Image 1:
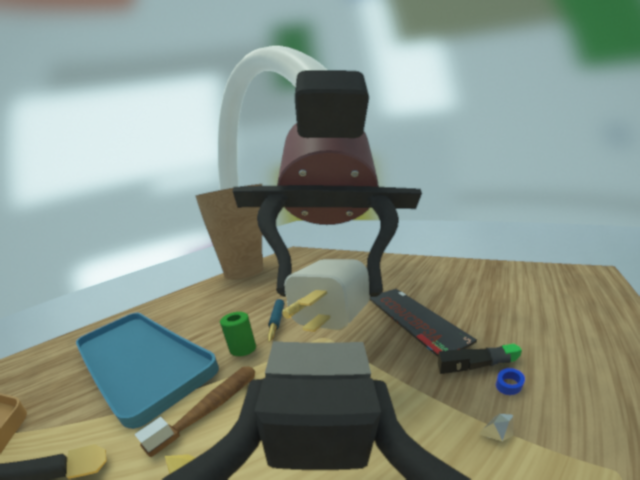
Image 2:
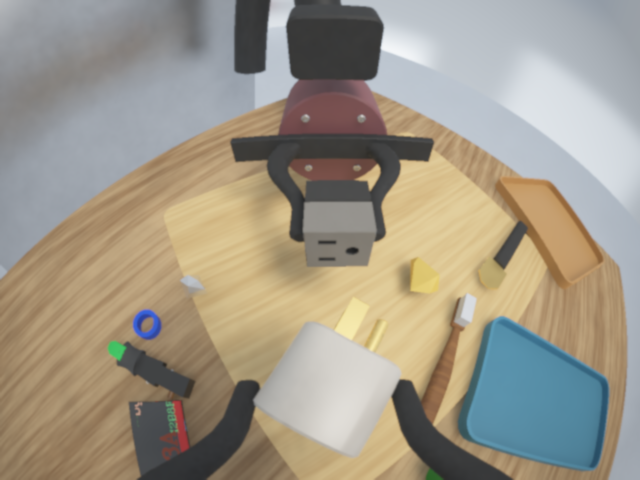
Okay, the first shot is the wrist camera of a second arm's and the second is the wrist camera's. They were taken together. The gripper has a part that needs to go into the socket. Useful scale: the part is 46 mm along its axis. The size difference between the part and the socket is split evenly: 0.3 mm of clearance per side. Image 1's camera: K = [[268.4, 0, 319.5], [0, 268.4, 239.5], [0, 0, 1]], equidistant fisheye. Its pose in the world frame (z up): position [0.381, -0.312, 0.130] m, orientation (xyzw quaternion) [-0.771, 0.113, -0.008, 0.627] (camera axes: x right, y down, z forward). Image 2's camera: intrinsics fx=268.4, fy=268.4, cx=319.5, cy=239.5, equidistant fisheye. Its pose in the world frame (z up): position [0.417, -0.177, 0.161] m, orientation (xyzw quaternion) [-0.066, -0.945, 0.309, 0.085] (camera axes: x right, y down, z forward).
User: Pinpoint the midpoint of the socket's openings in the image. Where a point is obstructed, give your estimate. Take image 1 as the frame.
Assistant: (317, 372)
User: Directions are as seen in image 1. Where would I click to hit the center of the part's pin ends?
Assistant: (296, 315)
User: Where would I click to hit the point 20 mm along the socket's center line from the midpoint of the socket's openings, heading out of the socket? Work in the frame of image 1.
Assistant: (318, 341)
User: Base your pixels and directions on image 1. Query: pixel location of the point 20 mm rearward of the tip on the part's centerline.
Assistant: (318, 299)
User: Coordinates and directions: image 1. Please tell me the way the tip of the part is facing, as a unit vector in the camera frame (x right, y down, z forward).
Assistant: [-0.49, 0.18, -0.85]
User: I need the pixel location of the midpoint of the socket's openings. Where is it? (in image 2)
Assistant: (338, 251)
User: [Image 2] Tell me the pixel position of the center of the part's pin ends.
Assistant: (369, 314)
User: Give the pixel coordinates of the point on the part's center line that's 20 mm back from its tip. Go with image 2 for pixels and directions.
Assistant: (343, 362)
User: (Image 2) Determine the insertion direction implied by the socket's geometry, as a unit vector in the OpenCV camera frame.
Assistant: [0.00, -0.80, 0.60]
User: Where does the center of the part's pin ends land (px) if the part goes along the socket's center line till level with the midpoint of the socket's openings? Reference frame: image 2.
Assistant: (362, 243)
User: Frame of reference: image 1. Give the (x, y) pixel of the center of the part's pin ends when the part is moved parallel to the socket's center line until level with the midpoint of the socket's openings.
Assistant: (289, 359)
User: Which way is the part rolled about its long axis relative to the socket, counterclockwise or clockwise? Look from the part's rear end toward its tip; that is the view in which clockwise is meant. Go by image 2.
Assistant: clockwise
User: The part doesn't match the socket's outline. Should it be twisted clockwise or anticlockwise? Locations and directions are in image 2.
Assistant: anticlockwise
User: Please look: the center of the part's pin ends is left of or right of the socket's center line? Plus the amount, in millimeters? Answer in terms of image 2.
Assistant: 10.3 mm right
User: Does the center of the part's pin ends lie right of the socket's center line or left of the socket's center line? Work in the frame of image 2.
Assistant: right
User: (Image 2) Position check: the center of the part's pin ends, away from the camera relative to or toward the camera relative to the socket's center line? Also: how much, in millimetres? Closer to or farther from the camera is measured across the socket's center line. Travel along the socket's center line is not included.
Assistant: 4.7 mm toward
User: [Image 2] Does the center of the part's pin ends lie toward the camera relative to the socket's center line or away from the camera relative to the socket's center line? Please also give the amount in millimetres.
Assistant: 4.7 mm toward
